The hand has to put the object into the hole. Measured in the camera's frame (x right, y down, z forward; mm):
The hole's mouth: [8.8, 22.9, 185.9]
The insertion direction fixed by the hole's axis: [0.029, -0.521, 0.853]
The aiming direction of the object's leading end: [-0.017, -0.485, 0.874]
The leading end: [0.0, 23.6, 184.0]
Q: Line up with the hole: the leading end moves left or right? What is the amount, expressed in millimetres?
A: 8.8 mm right
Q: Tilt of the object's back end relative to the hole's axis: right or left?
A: Right
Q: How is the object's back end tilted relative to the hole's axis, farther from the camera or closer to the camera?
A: Closer
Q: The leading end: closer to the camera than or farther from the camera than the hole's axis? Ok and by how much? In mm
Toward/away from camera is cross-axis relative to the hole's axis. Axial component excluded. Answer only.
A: 0.4 mm closer
